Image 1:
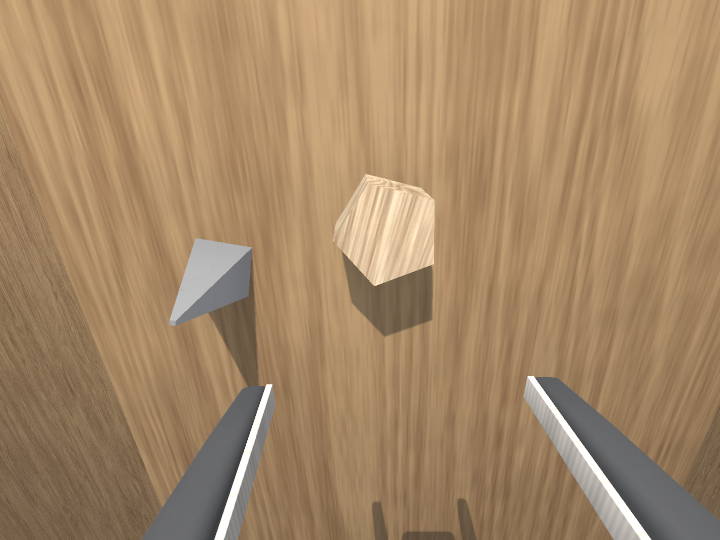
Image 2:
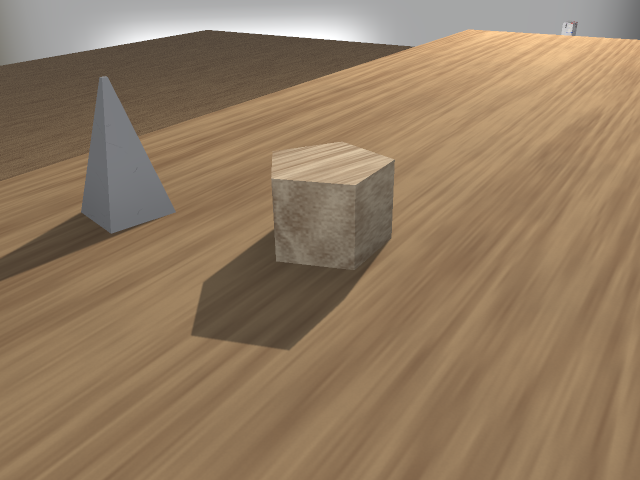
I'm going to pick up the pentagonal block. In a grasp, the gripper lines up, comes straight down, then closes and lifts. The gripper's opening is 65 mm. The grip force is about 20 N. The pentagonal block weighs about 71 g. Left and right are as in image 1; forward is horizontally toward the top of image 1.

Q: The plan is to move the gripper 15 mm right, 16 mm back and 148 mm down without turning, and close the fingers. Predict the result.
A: It's held firmly, and lifts cleanly.
